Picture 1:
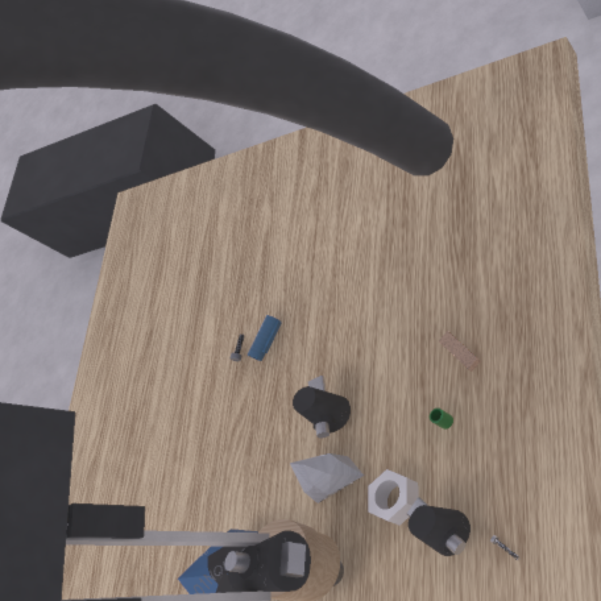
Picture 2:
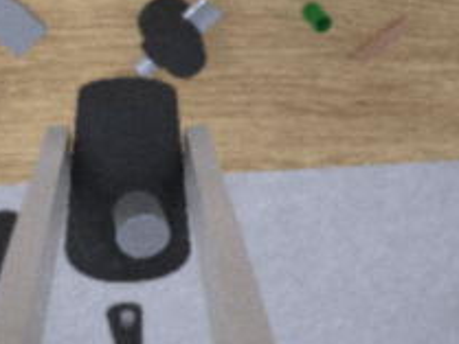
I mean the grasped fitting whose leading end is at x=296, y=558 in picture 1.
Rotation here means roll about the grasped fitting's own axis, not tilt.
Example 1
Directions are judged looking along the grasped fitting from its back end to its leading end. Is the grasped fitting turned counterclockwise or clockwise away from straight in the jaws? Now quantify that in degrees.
Counterclockwise, 8 deg

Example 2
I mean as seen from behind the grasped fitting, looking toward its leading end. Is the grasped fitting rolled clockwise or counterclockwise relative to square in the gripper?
Counterclockwise

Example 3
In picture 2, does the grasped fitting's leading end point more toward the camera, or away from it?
Away

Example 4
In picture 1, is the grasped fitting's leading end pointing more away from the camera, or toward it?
Toward
